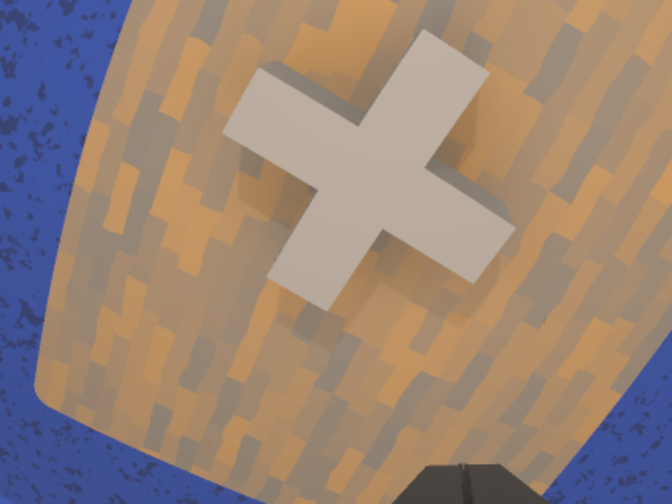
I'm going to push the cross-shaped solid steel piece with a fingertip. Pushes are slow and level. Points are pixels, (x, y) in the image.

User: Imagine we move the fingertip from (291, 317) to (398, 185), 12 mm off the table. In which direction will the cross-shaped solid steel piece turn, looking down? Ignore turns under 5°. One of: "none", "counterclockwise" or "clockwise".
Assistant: counterclockwise
